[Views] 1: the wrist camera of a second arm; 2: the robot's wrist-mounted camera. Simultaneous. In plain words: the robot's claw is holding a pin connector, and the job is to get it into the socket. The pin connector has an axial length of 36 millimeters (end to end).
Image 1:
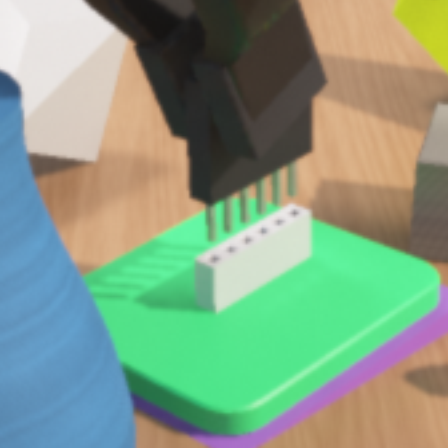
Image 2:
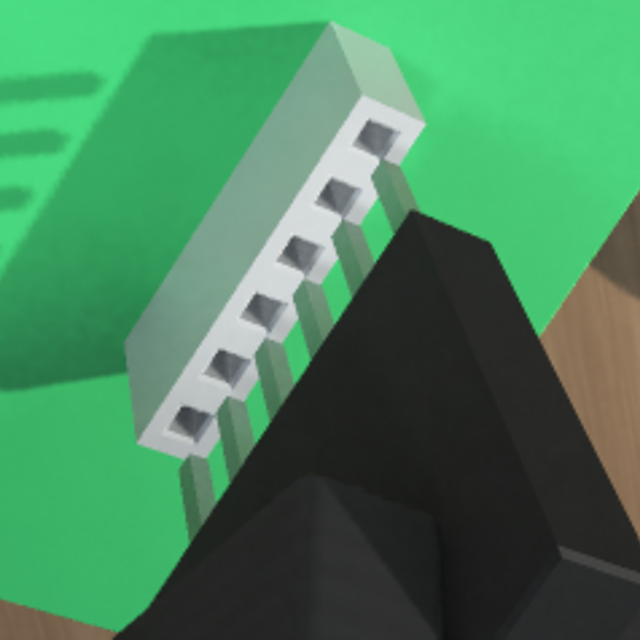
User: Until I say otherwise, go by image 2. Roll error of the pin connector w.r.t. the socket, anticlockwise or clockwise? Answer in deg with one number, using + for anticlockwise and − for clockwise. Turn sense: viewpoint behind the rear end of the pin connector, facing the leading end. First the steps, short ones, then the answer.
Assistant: Across its leading end, its midline runs from (278, 316) to (297, 323)
Matched to the socket, that would run from (278, 316) to (297, 323)
So it's rolled about 0°
Answer: 0
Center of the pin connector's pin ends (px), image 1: (252, 217)
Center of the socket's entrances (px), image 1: (253, 234)
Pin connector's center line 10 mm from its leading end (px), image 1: (252, 174)
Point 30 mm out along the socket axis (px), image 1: (251, 102)
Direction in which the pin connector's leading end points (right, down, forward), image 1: [0.07, 0.89, 0.46]
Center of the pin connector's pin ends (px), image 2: (287, 320)
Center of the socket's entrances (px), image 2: (280, 284)
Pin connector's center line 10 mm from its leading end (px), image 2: (317, 426)
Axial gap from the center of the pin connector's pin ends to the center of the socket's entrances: 3.9 mm
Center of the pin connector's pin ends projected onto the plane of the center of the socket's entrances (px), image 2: (277, 283)
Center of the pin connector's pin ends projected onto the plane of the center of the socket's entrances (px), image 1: (253, 234)
